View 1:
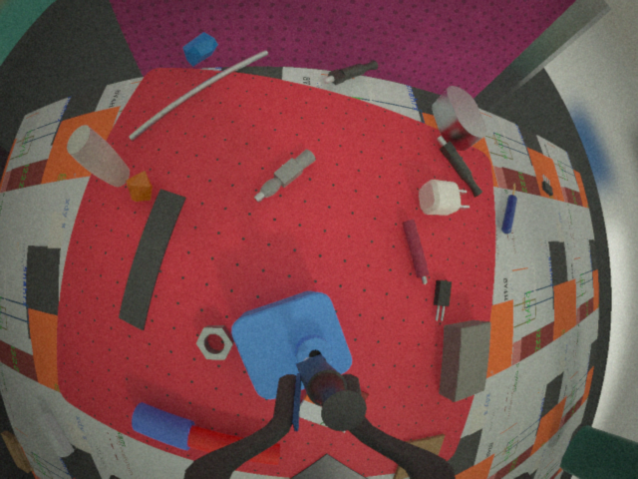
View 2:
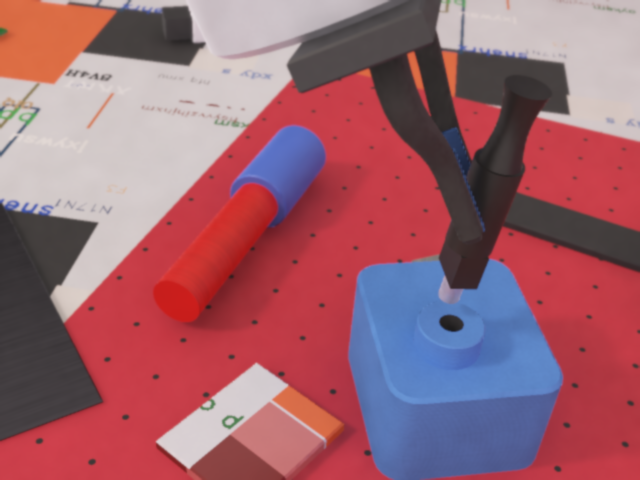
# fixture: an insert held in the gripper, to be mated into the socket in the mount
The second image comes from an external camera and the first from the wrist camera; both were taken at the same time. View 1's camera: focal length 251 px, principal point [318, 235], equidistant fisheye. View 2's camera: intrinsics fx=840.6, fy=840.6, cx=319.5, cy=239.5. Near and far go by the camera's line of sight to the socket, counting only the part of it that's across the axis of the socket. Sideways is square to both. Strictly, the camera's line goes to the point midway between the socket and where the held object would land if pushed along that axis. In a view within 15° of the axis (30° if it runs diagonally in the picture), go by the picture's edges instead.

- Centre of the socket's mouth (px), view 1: [315, 355]
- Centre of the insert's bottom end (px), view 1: [308, 363]
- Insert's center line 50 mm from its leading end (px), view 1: [333, 397]
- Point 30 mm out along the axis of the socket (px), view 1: [329, 377]
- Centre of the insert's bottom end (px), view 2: [448, 296]
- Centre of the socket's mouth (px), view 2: [451, 323]
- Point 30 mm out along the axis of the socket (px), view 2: [471, 230]
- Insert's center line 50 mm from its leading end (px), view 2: [511, 131]
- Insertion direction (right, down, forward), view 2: [-0.06, 0.78, 0.62]
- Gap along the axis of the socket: 5.3 mm
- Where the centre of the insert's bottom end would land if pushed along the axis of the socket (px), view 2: [445, 311]
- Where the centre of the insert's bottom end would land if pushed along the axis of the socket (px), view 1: [307, 359]
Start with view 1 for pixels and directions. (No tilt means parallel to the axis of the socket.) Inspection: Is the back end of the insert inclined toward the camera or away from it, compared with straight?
The back end is inclined 6° toward the camera.
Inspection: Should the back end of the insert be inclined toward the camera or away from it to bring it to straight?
The back end should be inclined 6° away from the camera.
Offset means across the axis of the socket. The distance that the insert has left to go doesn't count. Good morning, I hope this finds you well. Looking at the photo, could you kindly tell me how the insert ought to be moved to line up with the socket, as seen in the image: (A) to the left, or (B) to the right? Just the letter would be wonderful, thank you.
B
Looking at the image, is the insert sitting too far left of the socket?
Yes
